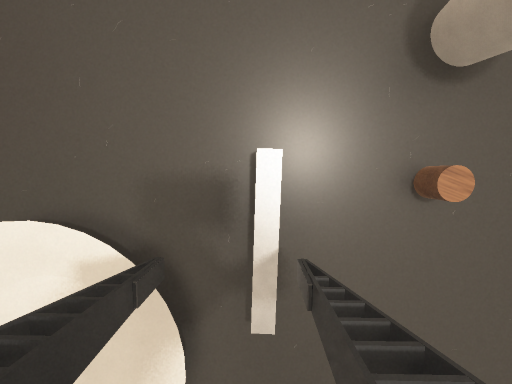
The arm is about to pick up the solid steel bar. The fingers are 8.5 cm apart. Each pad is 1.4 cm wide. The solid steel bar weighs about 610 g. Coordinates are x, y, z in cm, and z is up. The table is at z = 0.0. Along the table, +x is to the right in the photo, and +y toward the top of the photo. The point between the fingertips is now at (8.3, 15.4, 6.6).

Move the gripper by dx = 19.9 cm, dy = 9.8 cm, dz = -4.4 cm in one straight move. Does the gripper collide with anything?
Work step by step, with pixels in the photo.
Path of the gripper's tip: (230, 268) to (491, 125)
Height above the table: 6.6 cm to 2.2 cm
Nothing is in the way.
Answer: No
